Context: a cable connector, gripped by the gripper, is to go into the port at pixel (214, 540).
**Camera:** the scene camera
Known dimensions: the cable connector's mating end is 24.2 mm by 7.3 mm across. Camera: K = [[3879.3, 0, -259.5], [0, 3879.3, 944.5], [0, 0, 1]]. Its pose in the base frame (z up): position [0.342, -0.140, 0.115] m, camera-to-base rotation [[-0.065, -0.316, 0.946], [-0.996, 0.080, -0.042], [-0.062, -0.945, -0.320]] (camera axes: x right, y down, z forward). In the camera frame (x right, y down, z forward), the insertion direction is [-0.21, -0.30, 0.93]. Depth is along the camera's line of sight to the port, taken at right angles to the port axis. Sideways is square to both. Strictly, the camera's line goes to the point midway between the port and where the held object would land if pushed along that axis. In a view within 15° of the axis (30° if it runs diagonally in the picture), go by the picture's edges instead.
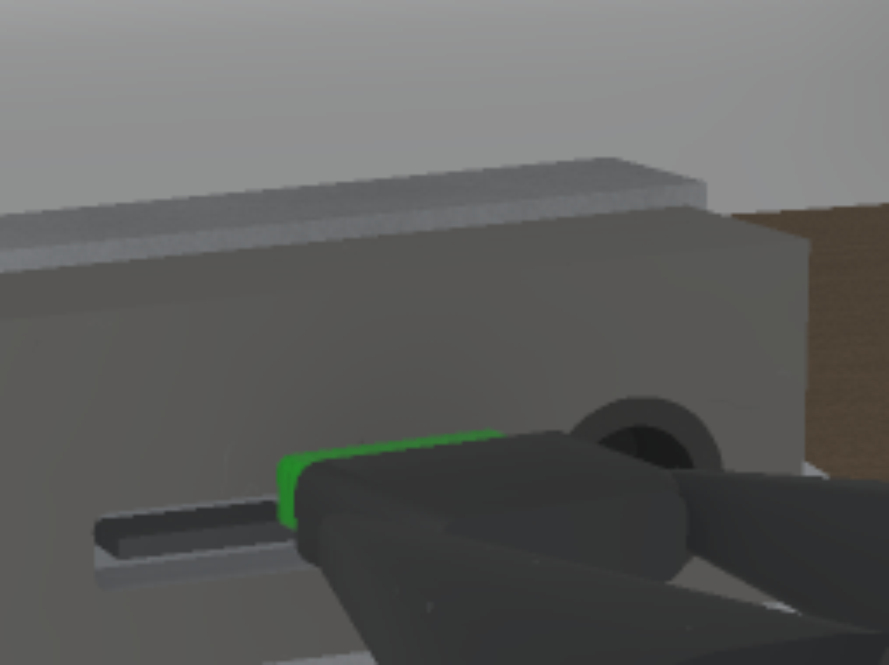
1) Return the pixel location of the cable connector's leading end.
[388, 477]
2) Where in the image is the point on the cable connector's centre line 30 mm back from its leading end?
[531, 537]
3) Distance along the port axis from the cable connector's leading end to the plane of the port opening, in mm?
1.1 mm
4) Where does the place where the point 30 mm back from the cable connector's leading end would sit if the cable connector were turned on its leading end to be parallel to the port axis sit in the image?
[508, 538]
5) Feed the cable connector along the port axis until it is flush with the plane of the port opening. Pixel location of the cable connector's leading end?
[384, 475]
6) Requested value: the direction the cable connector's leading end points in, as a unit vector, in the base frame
[0.97, 0.22, 0.00]
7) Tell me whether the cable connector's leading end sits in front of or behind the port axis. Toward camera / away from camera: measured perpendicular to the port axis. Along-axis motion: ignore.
Behind
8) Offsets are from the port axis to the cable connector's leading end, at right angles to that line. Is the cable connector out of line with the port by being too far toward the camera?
No
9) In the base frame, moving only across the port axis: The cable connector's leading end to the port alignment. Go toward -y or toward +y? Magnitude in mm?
+y, 17.7 mm
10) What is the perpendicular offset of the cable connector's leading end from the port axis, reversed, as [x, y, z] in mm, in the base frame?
[-2.7, 17.7, -4.7]
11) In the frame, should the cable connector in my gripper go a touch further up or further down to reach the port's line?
down
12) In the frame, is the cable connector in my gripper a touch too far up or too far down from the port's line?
up
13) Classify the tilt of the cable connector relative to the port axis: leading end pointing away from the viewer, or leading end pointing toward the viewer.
Toward
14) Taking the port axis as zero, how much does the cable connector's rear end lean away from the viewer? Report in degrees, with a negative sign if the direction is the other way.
+4
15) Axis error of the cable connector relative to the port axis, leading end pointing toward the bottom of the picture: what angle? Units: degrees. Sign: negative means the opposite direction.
+2
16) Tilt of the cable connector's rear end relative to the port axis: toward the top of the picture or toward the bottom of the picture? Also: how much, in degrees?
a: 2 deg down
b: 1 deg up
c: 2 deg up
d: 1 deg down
c
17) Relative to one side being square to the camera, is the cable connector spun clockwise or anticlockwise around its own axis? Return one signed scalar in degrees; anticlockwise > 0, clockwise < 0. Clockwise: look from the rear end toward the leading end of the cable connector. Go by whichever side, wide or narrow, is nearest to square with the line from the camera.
+27
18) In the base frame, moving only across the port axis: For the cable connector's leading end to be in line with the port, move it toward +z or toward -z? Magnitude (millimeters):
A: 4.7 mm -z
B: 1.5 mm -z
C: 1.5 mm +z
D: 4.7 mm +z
A
